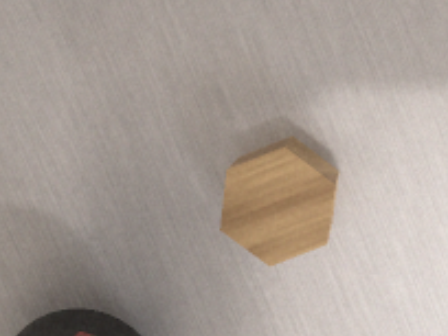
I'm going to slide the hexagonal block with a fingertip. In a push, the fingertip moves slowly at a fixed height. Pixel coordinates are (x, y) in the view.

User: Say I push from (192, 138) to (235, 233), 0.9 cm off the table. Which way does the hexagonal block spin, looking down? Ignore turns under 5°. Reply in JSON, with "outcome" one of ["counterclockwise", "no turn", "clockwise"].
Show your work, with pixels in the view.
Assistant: In the view, it goes mostly down.
The center of mass is at (281, 199).
The push's line passes left of the center of mass.
Pushing down, left of the center of mass, turns it counterclockwise.
Answer: {"outcome": "counterclockwise"}
